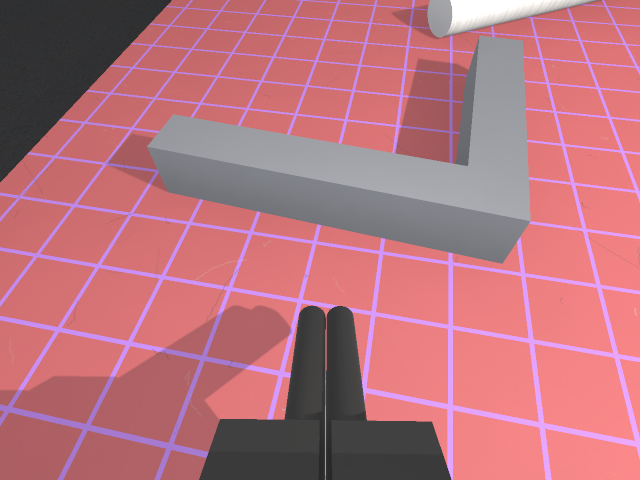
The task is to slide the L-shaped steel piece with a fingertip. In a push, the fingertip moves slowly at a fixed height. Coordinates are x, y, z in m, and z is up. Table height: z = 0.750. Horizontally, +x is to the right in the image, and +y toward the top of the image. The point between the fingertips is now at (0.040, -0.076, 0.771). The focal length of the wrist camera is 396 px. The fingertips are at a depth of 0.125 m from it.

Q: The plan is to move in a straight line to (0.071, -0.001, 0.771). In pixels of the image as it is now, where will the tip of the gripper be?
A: (397, 157)

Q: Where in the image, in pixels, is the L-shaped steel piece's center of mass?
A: (401, 155)

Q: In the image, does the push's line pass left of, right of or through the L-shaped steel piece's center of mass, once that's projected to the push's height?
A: Through it

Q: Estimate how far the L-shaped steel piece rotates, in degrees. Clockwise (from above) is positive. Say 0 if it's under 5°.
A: 0

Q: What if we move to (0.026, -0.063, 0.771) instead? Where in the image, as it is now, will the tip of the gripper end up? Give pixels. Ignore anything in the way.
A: (284, 282)

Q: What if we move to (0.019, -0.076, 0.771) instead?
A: (259, 319)

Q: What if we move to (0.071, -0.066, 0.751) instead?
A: (409, 316)

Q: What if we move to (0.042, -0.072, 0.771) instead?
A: (332, 305)

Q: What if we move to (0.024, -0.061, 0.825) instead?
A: (257, 154)

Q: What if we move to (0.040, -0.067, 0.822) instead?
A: (326, 184)

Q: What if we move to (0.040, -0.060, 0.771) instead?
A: (325, 275)
